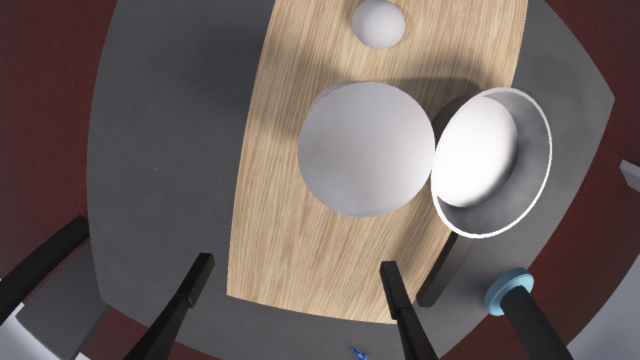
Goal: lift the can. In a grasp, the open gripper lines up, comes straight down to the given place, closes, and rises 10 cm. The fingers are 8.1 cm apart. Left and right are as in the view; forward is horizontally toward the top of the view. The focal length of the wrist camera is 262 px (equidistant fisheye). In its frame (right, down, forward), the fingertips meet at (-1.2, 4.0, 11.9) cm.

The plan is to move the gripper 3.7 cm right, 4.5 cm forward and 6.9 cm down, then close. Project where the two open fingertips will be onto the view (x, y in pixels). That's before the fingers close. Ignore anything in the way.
(296, 136) and (418, 141)

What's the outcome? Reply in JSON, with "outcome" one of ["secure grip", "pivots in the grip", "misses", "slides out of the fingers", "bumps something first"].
{"outcome": "secure grip"}
